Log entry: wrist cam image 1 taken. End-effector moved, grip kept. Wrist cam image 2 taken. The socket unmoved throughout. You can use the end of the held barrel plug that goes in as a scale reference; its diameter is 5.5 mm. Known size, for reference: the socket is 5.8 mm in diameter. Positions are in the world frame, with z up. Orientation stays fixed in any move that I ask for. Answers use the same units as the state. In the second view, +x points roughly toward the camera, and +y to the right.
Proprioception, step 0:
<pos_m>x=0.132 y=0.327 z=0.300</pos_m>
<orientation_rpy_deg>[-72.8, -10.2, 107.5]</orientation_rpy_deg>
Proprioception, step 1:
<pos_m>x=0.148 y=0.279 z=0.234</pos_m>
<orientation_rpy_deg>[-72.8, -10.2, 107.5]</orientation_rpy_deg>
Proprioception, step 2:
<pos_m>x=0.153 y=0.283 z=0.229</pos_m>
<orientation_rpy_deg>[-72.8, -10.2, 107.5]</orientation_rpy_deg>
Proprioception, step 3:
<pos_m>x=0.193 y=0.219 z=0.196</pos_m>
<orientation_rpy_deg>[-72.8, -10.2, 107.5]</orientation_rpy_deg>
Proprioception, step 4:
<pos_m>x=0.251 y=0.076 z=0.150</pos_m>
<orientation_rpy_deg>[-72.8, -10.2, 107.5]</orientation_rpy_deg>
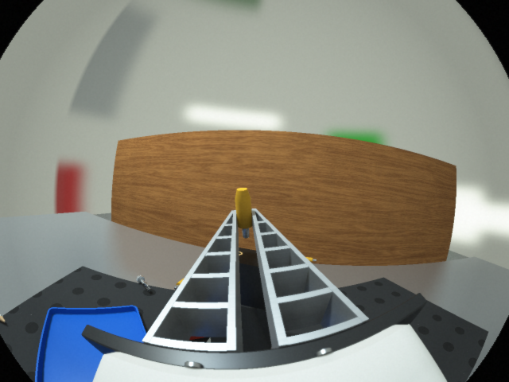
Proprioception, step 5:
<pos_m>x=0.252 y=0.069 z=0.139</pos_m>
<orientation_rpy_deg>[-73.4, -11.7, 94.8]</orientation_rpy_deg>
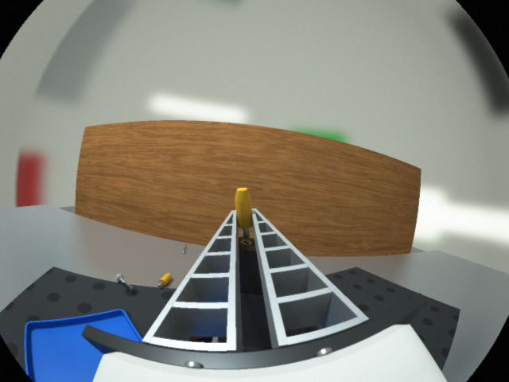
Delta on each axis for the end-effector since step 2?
x=0.099 y=-0.214 z=-0.090
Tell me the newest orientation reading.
[-73.4, -11.7, 94.8]
